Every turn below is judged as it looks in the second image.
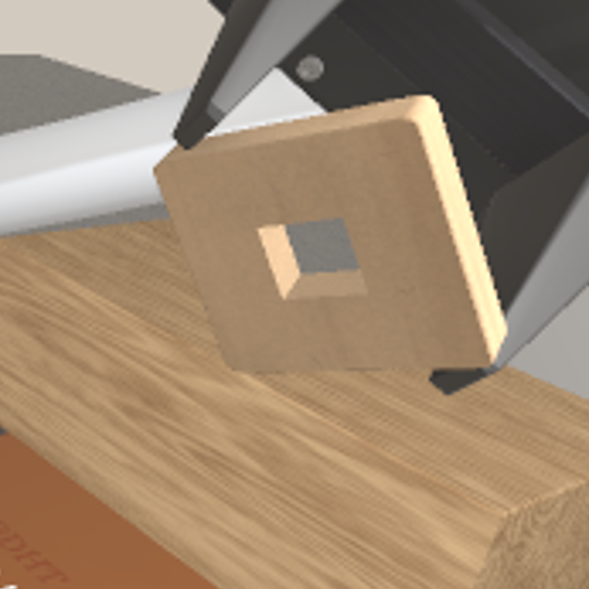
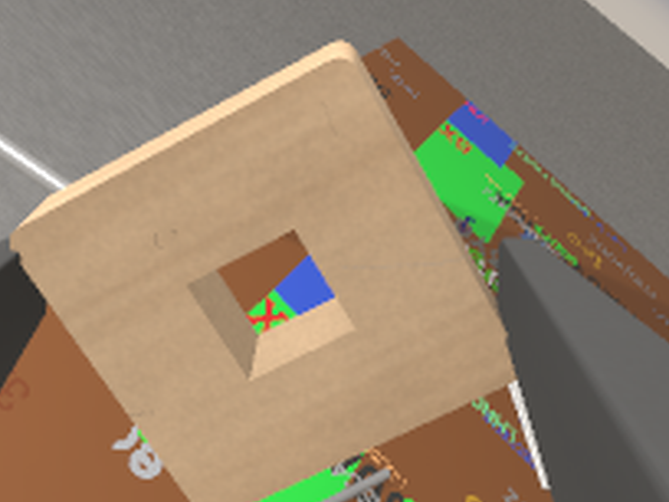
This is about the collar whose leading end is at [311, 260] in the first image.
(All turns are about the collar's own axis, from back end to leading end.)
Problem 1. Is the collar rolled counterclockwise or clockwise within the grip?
Counterclockwise

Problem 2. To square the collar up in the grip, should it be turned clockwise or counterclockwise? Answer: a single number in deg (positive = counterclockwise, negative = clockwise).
-29
